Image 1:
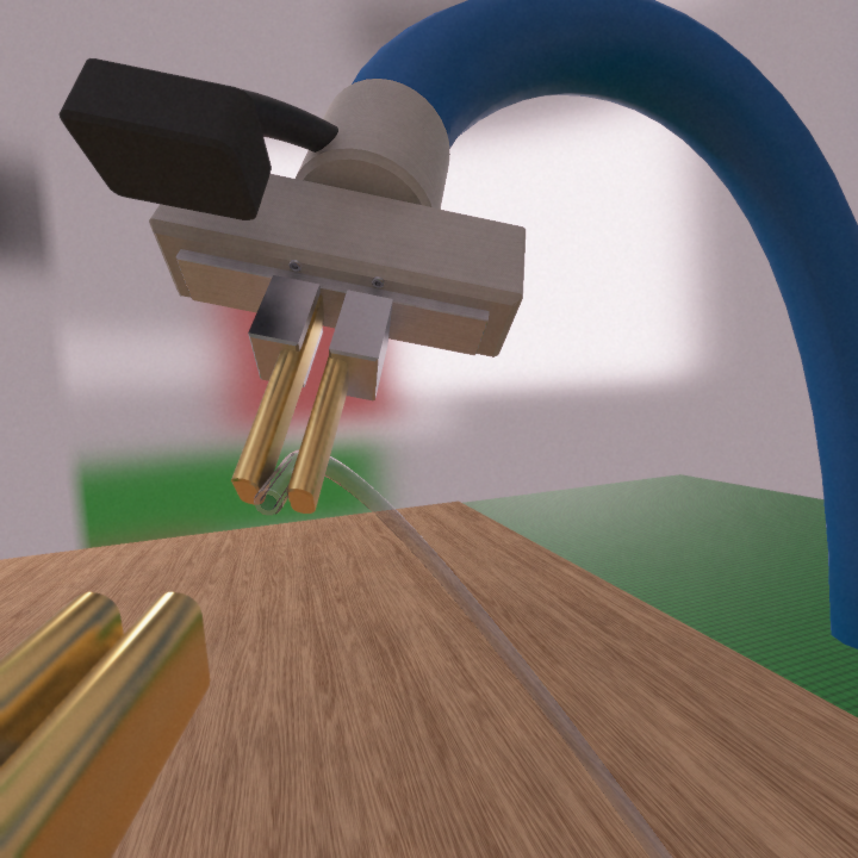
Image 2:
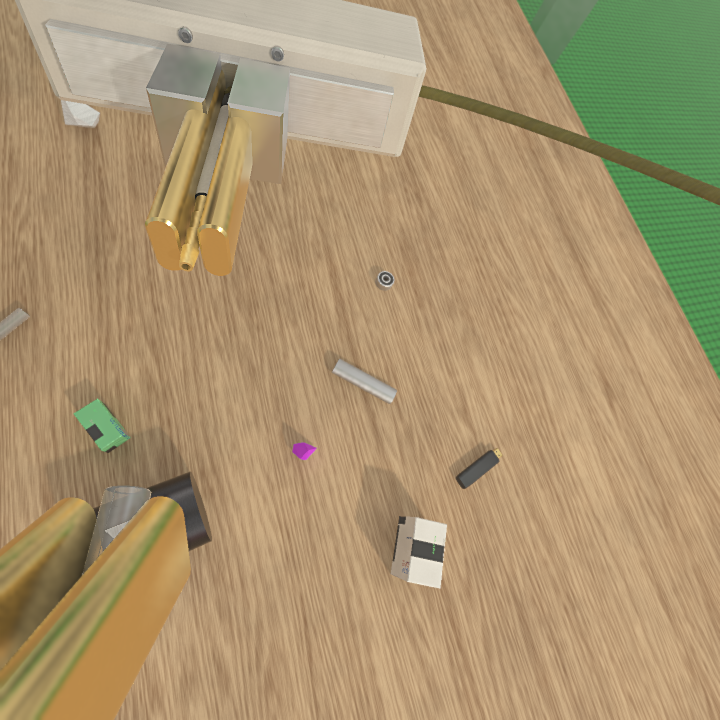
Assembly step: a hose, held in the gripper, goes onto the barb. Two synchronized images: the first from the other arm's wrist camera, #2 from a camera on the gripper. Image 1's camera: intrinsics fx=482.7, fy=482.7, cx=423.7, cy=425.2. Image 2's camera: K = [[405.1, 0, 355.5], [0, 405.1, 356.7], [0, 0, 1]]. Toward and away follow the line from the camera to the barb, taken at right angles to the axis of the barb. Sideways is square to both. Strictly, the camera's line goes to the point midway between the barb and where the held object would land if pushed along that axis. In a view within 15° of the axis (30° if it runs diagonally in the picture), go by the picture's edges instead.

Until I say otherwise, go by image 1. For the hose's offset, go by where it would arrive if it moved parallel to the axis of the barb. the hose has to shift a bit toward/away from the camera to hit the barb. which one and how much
toward, 2 mm
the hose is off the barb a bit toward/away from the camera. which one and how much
away, 2 mm
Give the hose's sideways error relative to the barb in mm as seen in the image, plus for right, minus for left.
+1 mm
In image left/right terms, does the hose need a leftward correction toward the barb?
Yes
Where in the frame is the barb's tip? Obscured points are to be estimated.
[163, 619]
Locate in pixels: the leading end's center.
[268, 502]
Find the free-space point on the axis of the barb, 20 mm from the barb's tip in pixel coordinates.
[209, 564]
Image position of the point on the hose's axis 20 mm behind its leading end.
[283, 480]
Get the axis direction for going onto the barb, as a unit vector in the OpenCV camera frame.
[0.00, 0.23, -0.97]
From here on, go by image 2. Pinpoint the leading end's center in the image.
[128, 490]
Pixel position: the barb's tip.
[186, 266]
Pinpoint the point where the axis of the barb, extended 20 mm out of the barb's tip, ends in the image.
[170, 323]
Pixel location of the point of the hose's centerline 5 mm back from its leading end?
[122, 514]
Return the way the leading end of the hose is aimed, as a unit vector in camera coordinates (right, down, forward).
[-0.05, -0.86, 0.51]
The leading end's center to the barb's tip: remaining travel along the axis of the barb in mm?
62 mm
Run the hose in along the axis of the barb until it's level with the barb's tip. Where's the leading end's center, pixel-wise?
[187, 272]
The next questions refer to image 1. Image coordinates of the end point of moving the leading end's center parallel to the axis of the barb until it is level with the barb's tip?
[164, 630]
